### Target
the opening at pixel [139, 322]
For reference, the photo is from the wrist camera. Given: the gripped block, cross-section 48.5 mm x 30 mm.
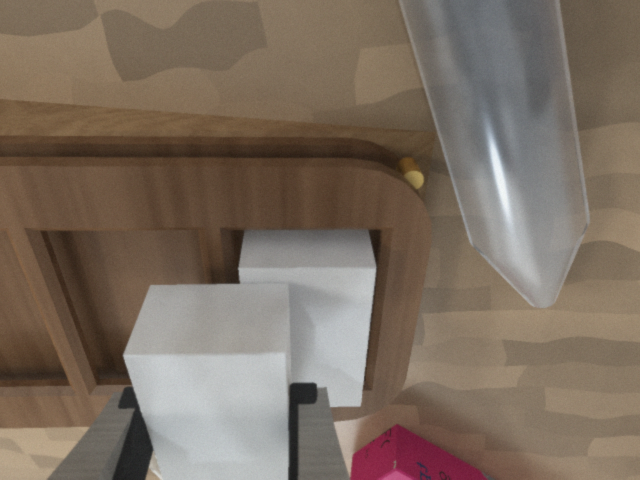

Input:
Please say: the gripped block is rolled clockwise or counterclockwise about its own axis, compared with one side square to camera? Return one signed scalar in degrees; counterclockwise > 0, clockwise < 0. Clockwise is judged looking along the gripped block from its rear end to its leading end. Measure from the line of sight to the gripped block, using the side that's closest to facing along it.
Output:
11

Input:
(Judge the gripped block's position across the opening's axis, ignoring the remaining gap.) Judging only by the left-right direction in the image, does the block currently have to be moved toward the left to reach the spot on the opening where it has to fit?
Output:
Yes

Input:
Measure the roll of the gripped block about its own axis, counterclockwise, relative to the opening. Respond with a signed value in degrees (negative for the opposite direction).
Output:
1

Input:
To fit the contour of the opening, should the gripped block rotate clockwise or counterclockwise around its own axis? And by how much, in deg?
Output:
1° clockwise

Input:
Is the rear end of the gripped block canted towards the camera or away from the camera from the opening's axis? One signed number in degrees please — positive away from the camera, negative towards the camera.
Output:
0

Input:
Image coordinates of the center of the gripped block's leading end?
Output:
(230, 358)

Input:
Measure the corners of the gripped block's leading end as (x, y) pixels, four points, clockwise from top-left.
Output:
(150, 284), (288, 282), (292, 417), (183, 419)

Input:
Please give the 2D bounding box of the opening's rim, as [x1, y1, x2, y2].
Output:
[36, 235, 219, 391]

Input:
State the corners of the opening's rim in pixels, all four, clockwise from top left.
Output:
(36, 235), (196, 235), (219, 388), (94, 391)

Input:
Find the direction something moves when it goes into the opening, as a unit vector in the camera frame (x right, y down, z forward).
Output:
[-0.04, -0.57, 0.82]

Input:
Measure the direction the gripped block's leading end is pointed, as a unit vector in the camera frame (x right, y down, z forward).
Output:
[-0.04, -0.57, 0.82]

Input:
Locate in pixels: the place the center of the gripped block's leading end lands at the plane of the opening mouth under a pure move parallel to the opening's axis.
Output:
(234, 331)
